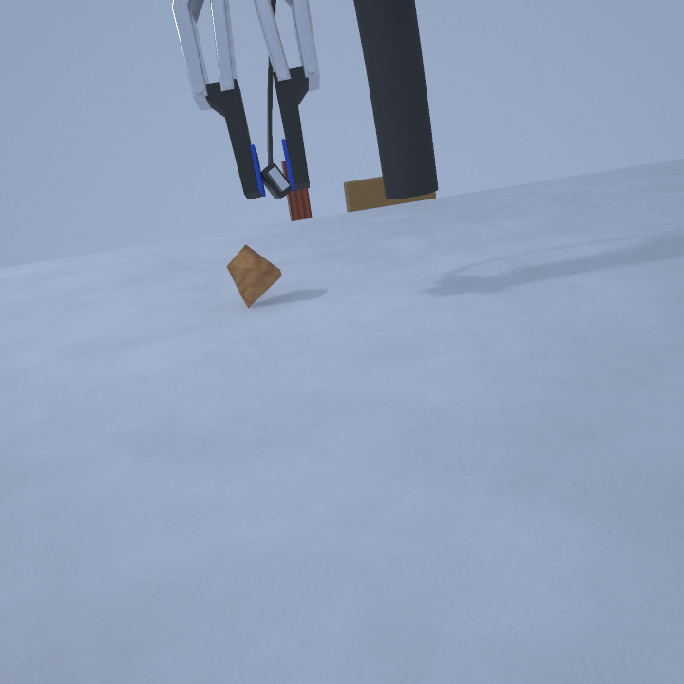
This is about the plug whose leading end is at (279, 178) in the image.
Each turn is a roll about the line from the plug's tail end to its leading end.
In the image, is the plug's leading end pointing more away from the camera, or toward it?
Toward
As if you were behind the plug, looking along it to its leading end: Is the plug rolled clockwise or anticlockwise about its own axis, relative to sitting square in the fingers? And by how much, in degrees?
27 degrees clockwise
